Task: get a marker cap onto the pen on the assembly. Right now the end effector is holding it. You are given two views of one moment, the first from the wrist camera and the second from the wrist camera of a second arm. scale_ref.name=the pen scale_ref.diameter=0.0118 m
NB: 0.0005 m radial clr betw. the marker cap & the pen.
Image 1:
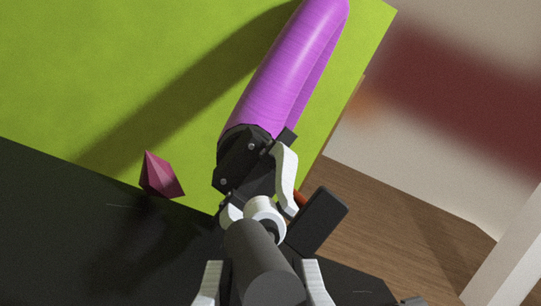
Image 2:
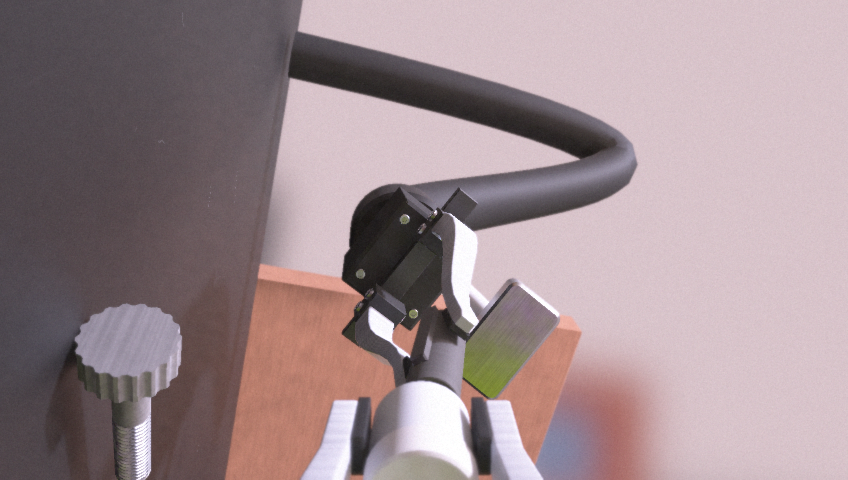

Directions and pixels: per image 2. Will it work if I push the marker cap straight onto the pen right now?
Not yet. Tilt the marker cap's rear end 6° left and 2° farther from the camera, pivoting on its leading end. Shift the marker cap 0.0022 m left and 0.0168 m closer to the camera. Then slide it straight on.
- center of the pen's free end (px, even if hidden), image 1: (269, 243)
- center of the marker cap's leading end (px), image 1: (245, 239)
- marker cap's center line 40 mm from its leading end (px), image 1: (267, 285)
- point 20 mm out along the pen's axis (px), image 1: (275, 263)
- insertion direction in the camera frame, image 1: [-0.10, -0.16, 0.98]
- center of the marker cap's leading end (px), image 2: (430, 404)
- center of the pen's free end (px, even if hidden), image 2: (421, 388)
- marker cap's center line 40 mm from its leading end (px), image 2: (441, 342)
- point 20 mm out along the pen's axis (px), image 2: (421, 353)
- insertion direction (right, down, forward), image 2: [0.00, 0.22, -0.98]
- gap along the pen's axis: 0.0255 m
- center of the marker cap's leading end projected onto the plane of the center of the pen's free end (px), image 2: (431, 456)
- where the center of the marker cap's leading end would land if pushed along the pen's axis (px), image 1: (242, 216)
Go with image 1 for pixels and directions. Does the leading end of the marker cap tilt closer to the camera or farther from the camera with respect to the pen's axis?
farther
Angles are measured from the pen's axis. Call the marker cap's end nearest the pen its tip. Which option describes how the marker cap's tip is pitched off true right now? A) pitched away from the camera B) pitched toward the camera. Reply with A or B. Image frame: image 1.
A
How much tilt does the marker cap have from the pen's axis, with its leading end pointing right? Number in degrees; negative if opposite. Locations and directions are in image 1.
-6
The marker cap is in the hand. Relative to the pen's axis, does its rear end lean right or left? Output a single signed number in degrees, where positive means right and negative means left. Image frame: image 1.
6
